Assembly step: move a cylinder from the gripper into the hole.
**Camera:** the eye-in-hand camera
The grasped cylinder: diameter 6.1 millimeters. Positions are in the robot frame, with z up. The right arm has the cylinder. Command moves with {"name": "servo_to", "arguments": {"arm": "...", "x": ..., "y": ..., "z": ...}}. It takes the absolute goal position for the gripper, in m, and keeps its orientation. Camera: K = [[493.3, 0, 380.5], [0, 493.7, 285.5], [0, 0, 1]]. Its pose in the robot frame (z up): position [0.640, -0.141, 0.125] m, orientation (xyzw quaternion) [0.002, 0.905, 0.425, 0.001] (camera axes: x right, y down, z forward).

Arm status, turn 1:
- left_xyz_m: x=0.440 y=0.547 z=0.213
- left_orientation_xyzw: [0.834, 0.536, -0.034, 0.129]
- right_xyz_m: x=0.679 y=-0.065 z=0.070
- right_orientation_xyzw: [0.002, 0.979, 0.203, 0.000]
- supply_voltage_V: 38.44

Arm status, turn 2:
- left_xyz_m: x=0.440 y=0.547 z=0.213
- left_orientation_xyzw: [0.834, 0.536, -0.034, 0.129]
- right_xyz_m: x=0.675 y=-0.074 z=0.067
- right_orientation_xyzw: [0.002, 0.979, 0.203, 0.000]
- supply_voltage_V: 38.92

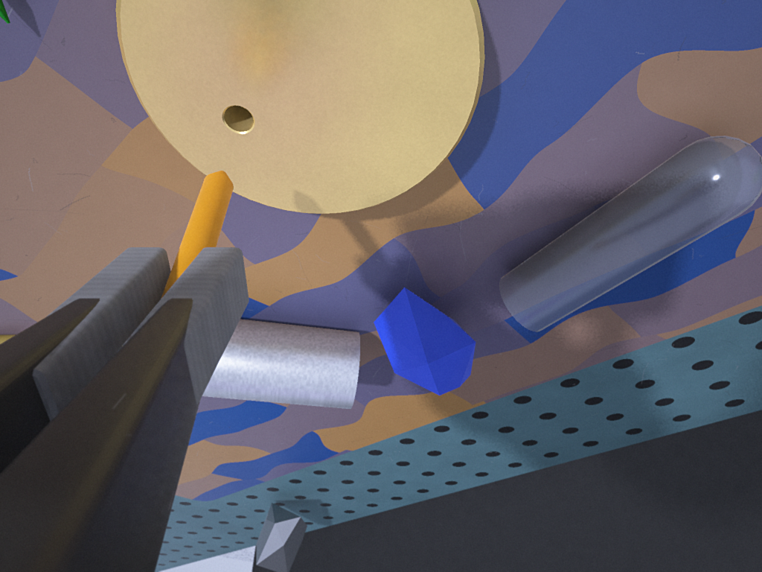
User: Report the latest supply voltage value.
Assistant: 38.92 V
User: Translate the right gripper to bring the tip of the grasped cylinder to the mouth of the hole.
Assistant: {"name": "servo_to", "arguments": {"arm": "right", "x": 0.675, "y": -0.074, "z": 0.046}}
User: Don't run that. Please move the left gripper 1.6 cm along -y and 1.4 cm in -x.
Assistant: {"name": "servo_to", "arguments": {"arm": "left", "x": 0.426, "y": 0.531, "z": 0.213}}
